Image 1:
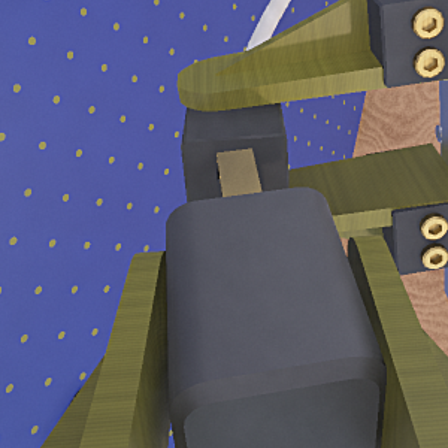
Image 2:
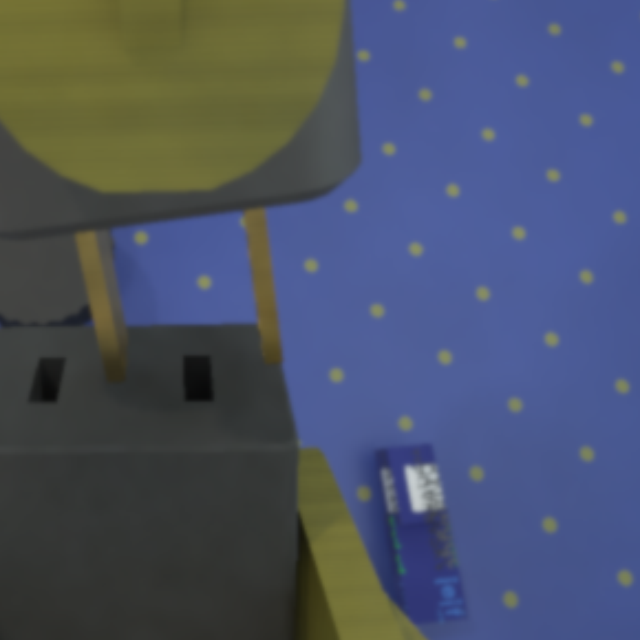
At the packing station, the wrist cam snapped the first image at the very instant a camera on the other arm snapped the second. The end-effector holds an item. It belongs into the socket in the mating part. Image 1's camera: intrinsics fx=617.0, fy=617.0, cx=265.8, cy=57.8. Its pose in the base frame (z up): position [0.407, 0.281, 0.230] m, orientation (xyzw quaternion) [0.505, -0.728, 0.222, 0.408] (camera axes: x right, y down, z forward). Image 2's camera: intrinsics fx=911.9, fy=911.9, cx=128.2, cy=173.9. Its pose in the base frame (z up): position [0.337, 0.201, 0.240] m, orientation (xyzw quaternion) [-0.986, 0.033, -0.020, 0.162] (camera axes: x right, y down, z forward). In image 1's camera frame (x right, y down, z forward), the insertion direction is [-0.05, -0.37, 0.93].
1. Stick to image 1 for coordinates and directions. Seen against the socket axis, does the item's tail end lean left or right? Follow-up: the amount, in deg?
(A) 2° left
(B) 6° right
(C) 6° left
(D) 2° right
B

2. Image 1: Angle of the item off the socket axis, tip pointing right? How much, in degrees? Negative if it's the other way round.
-6

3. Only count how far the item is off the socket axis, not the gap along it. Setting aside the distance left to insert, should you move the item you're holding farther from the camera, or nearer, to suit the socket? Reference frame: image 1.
Farther

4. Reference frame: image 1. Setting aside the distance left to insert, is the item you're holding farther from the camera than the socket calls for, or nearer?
Nearer

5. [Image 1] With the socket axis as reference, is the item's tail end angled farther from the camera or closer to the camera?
farther

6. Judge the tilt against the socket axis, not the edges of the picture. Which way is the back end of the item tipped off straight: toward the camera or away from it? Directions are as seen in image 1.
The back end is tipped away from the camera.
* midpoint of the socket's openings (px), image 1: (238, 201)
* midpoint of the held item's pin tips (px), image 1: (236, 180)
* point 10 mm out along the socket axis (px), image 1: (239, 234)
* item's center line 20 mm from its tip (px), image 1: (251, 264)
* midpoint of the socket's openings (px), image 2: (122, 378)
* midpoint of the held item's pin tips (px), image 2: (193, 353)
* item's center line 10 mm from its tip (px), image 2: (176, 248)
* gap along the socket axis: 2.3 mm
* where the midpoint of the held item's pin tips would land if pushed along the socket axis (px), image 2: (194, 377)
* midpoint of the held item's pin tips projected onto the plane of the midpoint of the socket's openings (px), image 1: (236, 173)

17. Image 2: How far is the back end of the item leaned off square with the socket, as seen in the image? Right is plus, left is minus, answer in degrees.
-7°

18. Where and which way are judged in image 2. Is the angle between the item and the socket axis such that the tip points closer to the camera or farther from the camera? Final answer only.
farther
